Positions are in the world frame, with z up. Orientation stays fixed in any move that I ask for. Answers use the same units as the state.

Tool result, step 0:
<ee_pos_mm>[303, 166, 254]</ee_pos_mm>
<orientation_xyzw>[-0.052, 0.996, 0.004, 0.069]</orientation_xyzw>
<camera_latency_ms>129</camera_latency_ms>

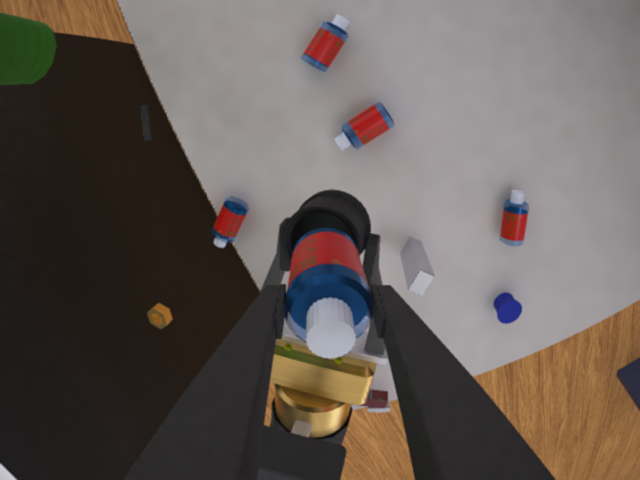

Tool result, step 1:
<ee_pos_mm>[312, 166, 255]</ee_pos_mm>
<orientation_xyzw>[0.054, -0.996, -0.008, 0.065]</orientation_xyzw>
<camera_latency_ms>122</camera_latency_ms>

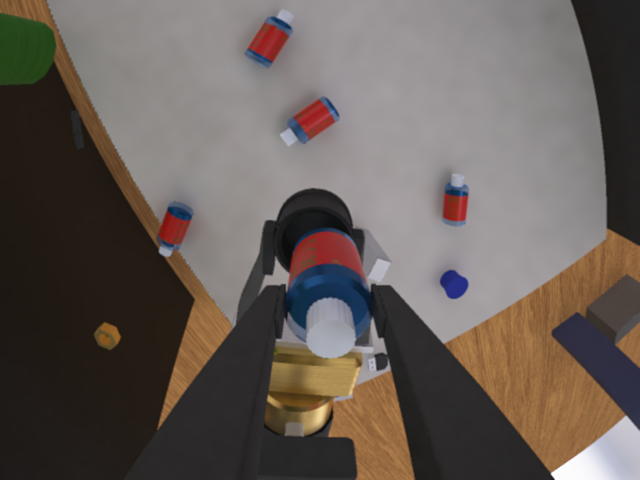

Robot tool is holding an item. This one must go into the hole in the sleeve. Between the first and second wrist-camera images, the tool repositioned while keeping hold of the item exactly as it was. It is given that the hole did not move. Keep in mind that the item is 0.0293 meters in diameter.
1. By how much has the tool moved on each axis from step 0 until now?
[9, 0, 1]
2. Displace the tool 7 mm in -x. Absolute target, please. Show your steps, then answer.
Now at [312, 166, 255]
Move by [-7, 0, 0]
x: 312 - 7 = 305
y: 166 + 0 = 166
z: 255 + 0 = 255
Final answer: [305, 166, 255]
